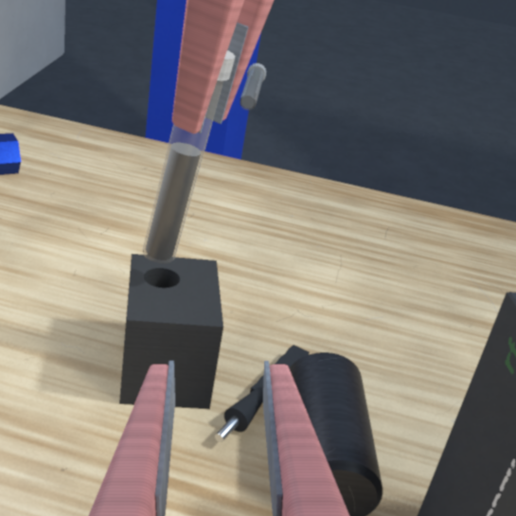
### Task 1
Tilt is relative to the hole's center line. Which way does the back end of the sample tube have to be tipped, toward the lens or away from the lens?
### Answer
Toward the lens
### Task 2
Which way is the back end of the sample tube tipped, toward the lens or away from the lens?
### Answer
Away from the lens
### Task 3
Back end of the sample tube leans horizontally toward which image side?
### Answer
Right
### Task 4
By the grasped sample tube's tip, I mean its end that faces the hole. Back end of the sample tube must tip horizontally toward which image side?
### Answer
Left
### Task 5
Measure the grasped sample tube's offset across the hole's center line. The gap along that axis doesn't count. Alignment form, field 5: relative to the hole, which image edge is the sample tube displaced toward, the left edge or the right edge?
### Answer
Left edge
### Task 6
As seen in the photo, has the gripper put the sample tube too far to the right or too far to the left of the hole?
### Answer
It has put it too far to the left.
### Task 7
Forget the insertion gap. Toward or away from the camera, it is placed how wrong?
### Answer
Too much toward the camera
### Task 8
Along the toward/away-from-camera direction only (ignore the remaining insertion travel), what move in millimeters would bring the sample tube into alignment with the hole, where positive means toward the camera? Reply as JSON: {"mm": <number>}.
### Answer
{"mm": -3}
